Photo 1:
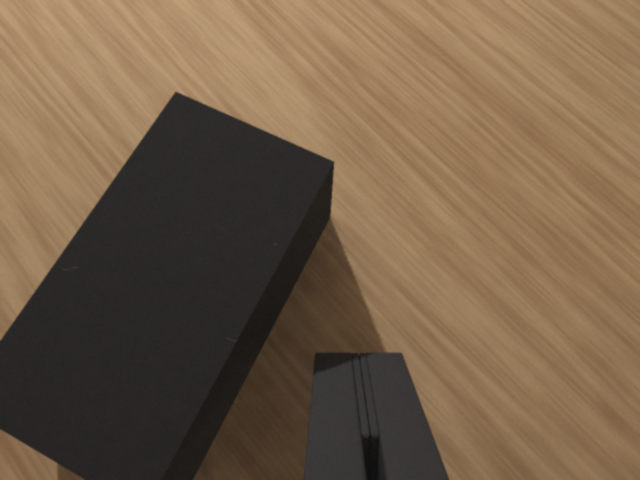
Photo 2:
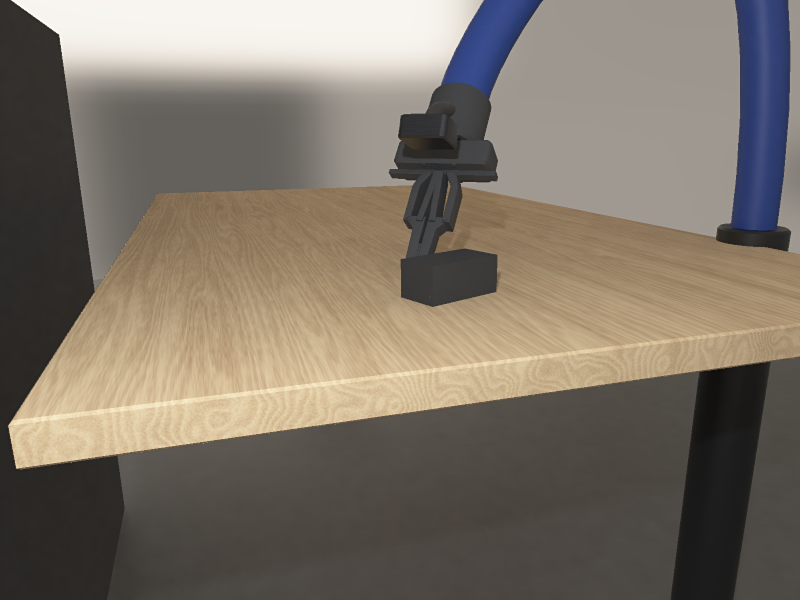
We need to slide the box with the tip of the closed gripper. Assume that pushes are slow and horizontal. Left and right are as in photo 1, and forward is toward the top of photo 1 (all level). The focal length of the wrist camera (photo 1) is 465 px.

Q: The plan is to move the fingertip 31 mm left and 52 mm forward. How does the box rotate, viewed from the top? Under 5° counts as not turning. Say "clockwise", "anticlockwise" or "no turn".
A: anticlockwise

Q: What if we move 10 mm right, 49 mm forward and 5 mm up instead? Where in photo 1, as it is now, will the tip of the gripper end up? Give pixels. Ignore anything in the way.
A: (391, 192)

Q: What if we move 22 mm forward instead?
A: (355, 293)
